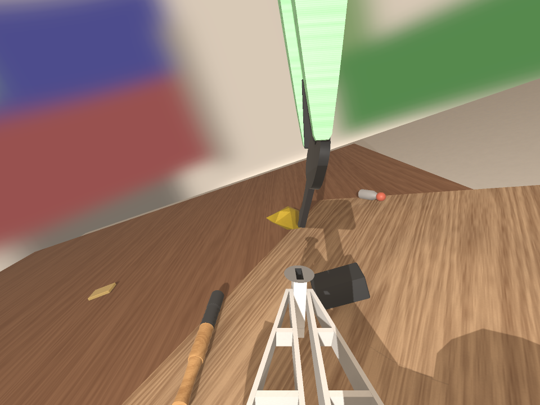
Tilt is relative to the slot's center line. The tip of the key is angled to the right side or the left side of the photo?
It is angled to the left side.
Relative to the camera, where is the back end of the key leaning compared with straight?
Toward the camera
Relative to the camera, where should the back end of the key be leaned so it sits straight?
Away from the camera
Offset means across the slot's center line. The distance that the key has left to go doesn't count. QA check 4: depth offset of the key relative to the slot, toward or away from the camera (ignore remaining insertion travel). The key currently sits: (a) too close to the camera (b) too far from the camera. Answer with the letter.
b
